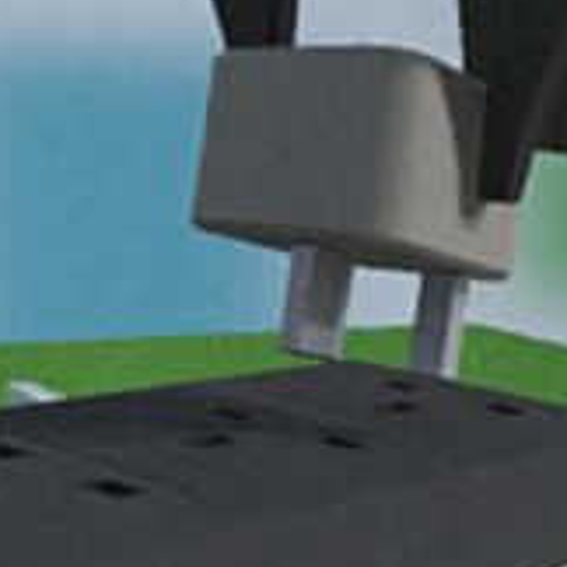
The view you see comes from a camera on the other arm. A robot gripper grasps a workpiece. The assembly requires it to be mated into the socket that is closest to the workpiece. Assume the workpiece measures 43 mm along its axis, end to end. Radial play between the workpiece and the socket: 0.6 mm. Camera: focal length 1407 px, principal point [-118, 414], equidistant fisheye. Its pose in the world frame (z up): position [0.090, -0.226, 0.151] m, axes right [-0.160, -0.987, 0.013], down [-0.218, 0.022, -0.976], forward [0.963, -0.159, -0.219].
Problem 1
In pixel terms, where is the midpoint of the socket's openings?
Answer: [241, 435]
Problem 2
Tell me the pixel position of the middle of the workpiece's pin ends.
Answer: [335, 361]
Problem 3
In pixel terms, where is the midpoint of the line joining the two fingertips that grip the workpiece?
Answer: [372, 188]
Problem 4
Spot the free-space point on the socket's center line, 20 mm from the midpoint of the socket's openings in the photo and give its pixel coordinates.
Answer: [250, 299]
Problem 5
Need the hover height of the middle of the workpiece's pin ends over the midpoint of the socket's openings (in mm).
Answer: 11.0 mm
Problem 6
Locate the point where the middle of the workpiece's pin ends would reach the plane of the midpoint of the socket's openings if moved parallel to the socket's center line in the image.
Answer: [329, 434]
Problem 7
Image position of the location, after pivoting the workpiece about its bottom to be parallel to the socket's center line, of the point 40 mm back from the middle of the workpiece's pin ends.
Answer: [349, 89]
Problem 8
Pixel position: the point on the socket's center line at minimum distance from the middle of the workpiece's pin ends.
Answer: [246, 361]
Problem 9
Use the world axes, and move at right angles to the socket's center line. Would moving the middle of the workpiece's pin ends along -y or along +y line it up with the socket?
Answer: +y
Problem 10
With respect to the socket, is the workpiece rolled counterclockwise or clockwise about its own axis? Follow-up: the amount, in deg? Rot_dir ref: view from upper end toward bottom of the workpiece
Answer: 0 degrees
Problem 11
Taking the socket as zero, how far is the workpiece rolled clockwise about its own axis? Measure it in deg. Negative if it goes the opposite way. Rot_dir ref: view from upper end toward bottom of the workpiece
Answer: 0
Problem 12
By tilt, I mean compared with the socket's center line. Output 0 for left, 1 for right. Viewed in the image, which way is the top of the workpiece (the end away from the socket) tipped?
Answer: 1
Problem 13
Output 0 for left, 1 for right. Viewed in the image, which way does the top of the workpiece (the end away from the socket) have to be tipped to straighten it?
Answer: 0
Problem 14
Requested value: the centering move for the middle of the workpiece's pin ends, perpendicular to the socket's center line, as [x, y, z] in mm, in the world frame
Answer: [1.1, 14.0, 0.0]
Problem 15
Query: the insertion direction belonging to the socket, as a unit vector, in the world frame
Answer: [0.00, 0.00, -1.00]
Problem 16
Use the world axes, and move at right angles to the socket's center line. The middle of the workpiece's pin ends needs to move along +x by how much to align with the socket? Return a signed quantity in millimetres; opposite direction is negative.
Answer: 1.1
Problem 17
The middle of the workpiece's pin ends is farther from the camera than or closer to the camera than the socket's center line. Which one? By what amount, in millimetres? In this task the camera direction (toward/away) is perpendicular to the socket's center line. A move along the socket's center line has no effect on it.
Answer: Can't tell exactly from this view: probably between 2.0 mm farther and 12.0 mm farther. I'd look again from closer, or from another side.
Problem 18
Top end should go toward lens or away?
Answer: toward
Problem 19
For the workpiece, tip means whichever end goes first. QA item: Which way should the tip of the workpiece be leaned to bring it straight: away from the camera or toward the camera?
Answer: The tip should be leaned 10° away from the camera.
